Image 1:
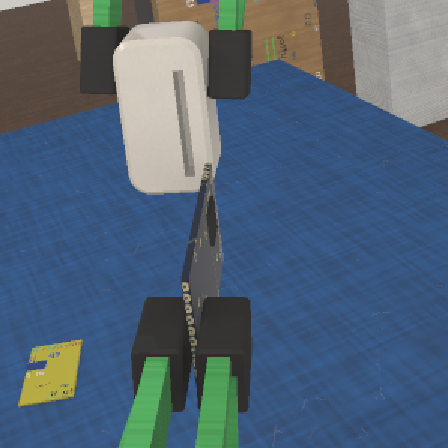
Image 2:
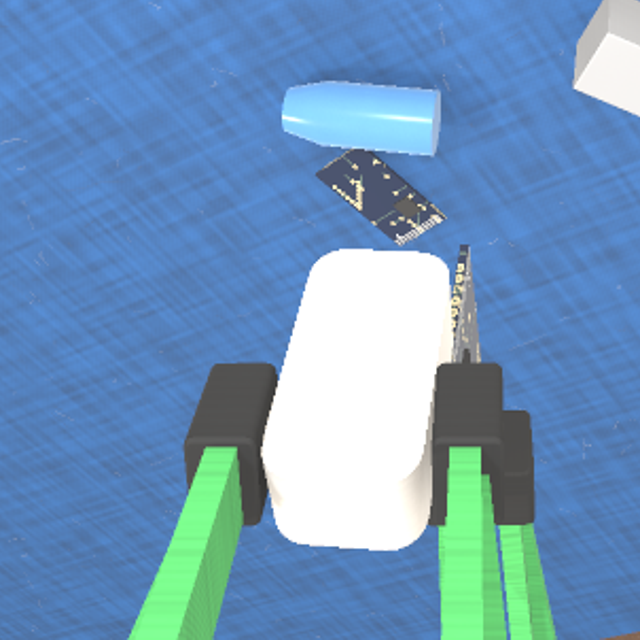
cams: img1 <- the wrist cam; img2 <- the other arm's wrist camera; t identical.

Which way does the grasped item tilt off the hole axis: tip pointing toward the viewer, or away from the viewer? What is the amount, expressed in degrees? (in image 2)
Toward, 1 deg
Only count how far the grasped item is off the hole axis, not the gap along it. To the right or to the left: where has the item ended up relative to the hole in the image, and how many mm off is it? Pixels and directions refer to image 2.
To the right, 9.6 mm
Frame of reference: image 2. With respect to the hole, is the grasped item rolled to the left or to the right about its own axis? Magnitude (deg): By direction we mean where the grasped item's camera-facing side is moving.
Left, 1 deg
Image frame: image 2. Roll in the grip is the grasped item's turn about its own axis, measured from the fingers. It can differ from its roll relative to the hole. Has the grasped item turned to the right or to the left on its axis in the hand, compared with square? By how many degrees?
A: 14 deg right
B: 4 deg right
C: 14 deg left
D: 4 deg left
D
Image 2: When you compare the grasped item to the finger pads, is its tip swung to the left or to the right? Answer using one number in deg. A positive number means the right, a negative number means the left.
0
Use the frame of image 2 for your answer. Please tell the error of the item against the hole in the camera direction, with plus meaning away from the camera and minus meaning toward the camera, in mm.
+22.3 mm
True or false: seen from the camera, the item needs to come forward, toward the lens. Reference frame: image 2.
True
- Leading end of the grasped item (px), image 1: (214, 211)
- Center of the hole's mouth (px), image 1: (184, 124)
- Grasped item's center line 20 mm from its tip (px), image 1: (207, 254)
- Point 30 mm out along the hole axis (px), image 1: (162, 179)
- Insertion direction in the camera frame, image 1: [0.08, -0.27, 0.96]
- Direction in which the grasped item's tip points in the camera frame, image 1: [0.04, -0.29, 0.96]
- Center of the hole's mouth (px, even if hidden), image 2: (405, 418)
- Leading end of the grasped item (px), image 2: (455, 302)
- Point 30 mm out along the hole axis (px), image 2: (417, 532)
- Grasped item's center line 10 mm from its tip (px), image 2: (460, 341)
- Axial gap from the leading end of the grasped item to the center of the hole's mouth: 0.4 mm
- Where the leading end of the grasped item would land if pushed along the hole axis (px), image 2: (455, 301)
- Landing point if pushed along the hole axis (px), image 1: (214, 210)
